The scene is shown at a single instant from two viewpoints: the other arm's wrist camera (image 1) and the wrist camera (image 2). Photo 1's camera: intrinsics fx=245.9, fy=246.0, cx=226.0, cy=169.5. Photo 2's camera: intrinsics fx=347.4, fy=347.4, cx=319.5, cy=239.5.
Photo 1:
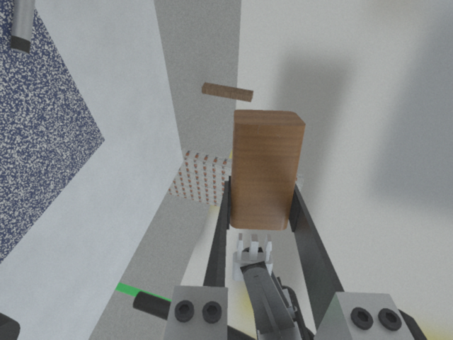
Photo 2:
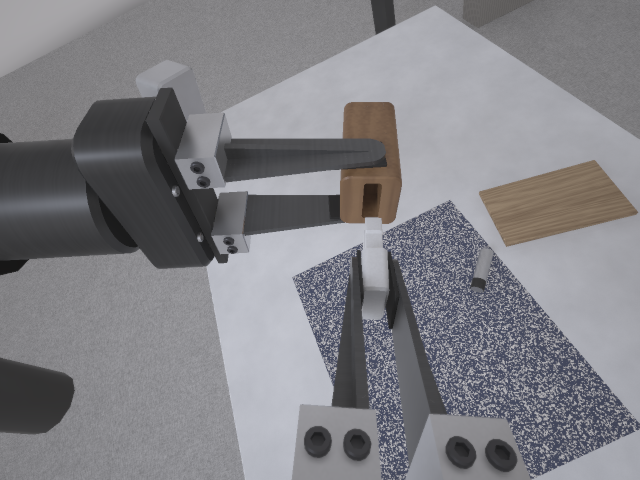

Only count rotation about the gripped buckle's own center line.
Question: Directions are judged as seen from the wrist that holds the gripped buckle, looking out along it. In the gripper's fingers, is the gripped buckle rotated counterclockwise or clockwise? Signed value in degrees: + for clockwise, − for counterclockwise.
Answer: -3
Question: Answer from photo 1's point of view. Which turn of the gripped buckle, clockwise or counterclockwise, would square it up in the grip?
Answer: counterclockwise
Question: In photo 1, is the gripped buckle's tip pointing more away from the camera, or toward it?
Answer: toward
